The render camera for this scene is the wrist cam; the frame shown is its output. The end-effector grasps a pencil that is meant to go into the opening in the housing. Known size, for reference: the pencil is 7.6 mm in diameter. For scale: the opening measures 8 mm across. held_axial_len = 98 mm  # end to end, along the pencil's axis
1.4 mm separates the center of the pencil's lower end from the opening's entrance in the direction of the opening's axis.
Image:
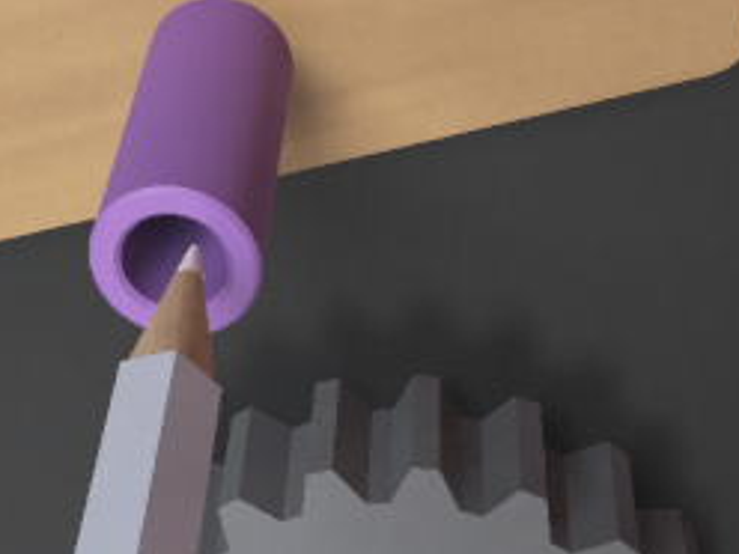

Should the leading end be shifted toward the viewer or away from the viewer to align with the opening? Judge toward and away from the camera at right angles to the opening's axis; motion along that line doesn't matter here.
Away
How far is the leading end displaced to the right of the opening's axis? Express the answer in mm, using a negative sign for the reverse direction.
1.2
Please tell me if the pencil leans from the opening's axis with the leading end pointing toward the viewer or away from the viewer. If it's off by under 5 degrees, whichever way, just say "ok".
ok
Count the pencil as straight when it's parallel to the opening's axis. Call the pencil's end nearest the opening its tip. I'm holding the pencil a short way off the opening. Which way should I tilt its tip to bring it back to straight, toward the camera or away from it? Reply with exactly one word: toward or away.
toward
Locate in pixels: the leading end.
(194, 249)
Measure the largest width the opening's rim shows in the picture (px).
110
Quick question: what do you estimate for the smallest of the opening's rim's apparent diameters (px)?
92
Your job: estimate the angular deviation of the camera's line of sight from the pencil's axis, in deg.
32.2
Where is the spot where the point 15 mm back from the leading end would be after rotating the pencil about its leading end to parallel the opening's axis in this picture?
(166, 382)
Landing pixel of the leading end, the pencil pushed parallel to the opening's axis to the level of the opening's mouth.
(197, 238)
